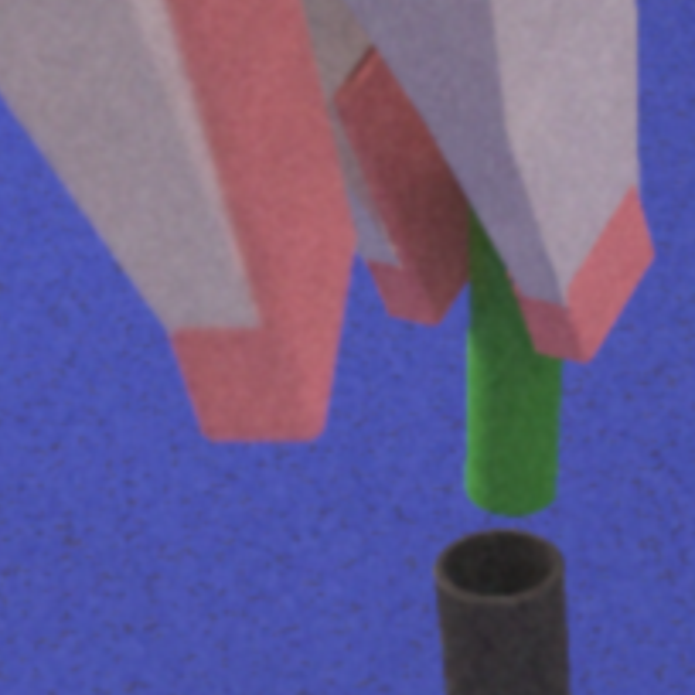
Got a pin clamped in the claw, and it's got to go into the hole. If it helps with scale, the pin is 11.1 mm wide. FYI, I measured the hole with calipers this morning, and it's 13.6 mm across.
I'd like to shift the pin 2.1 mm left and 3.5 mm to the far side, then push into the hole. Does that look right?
No. That move goes the wrong way. Swing the pin's top 4° left and 3° to the far side, pivoting on its lower end. Move the pin 2.1 mm left and 3.5 mm to the near side. Then guide it straight in.
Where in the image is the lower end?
[511, 492]
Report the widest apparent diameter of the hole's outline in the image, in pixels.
111
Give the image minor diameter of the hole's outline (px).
65
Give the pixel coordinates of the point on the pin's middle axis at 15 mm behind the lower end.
[514, 389]
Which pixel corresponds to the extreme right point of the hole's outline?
[554, 560]
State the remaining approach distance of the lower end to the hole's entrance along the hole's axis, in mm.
8.0 mm
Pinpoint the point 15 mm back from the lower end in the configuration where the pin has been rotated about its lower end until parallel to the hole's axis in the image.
[504, 386]
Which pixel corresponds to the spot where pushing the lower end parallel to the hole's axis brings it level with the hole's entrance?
[515, 546]
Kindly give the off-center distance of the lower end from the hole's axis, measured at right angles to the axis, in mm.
4.1
